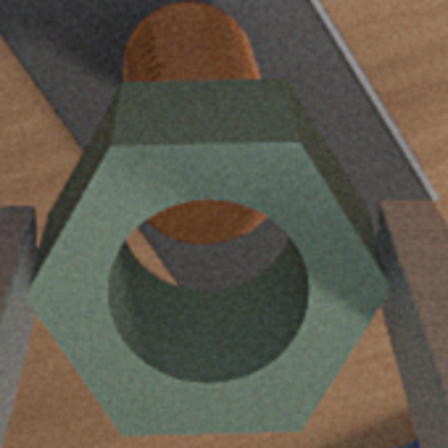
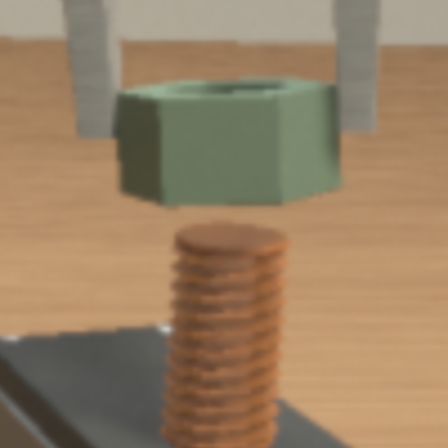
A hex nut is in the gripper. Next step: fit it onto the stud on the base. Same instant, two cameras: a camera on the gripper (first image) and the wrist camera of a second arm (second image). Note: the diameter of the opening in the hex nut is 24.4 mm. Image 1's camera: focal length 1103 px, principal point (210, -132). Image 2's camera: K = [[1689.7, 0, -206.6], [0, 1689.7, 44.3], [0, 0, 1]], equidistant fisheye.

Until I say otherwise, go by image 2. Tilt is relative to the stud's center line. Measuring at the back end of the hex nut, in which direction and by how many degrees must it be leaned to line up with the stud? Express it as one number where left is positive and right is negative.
-4°

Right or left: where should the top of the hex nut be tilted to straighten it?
right

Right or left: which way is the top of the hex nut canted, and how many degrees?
Left, 4 degrees

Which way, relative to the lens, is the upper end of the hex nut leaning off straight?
Away from the lens

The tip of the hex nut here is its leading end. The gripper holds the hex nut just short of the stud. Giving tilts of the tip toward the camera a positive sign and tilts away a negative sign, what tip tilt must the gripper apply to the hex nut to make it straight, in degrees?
-4°

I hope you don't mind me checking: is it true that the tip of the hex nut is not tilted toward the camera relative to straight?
No

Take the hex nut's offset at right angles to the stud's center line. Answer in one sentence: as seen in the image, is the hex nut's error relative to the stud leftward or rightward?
Its error is leftward.

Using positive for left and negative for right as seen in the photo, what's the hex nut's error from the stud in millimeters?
+0.9 mm

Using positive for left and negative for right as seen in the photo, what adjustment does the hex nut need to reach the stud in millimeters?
-0.9 mm
